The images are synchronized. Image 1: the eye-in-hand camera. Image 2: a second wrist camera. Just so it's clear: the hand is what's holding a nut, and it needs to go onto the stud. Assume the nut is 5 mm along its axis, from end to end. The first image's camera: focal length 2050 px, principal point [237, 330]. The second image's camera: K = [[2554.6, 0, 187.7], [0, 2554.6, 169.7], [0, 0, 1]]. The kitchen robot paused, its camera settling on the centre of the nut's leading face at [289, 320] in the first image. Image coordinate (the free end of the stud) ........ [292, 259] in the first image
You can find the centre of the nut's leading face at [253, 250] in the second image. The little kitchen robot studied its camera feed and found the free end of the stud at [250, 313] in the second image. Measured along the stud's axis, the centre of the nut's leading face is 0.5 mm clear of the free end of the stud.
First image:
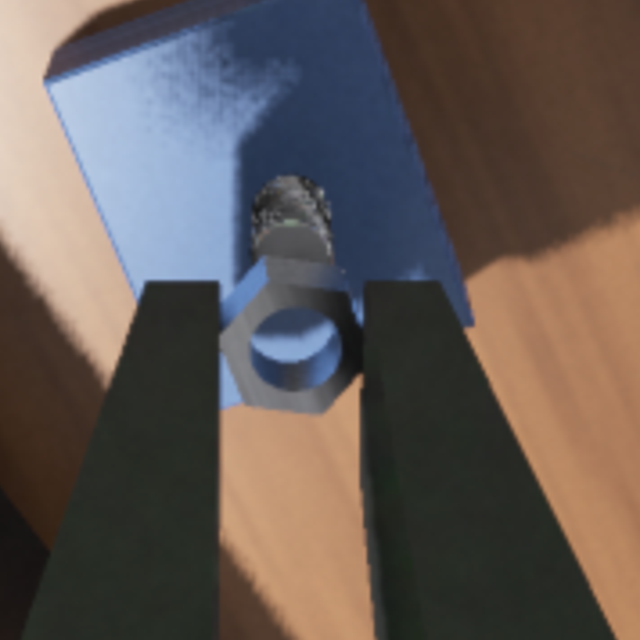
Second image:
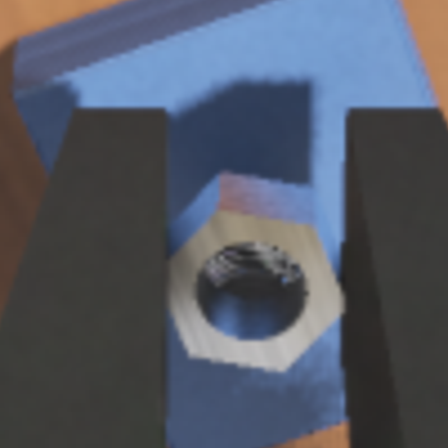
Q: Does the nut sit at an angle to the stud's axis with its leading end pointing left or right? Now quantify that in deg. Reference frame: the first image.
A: Left, 4°
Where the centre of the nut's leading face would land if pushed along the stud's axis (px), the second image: [253, 246]
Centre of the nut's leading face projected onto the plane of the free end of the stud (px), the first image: [289, 318]
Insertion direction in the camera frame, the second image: [-0.01, -0.44, 0.90]
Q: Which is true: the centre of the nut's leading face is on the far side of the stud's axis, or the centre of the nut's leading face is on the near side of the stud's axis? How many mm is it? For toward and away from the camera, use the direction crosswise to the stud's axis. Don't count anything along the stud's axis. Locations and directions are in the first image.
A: Far side, 4.5 mm
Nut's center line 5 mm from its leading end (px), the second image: [251, 291]
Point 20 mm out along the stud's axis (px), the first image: [295, 378]
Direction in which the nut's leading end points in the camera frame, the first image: [-0.05, -0.40, 0.92]
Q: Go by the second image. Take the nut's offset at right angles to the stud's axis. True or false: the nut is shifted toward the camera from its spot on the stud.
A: True
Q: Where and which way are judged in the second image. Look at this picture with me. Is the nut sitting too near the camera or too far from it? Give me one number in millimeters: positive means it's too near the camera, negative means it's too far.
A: +4.5 mm
